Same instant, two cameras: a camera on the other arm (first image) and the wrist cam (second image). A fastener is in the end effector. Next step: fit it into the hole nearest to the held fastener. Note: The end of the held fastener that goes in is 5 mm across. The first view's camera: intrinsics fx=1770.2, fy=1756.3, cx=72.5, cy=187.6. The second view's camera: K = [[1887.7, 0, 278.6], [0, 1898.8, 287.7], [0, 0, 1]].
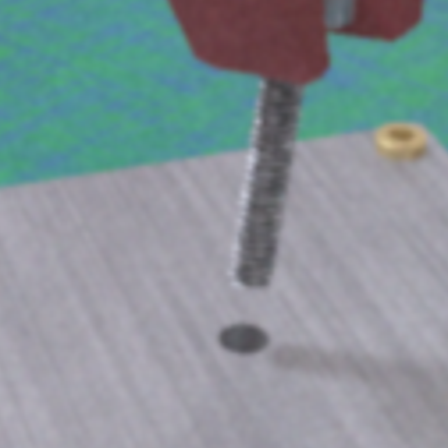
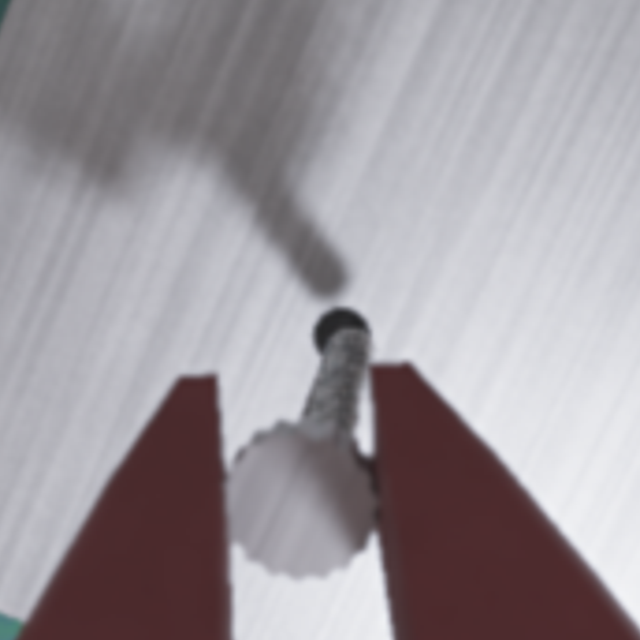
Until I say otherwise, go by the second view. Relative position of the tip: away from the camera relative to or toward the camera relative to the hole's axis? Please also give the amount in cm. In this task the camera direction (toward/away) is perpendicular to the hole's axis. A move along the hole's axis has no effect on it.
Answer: Toward, 0.07 cm
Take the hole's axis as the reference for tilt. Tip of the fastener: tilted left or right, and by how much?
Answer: Right by 10°
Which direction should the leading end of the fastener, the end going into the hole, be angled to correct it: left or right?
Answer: left
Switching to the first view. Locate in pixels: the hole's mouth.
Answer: (244, 338)
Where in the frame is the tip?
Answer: (249, 282)
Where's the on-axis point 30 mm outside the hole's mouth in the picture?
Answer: (256, 108)
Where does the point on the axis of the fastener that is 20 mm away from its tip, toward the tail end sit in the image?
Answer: (277, 115)
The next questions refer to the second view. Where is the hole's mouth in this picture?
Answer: (341, 335)
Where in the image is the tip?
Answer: (351, 353)
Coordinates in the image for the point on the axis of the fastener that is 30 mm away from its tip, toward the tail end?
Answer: (307, 481)
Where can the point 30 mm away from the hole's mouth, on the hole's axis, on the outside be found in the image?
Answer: (364, 442)
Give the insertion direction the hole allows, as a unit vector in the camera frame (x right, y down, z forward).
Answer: [-0.03, -0.26, 0.97]
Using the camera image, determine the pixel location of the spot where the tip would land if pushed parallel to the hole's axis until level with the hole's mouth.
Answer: (346, 327)
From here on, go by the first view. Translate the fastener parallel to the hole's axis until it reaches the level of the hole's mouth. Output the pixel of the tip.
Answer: (246, 343)
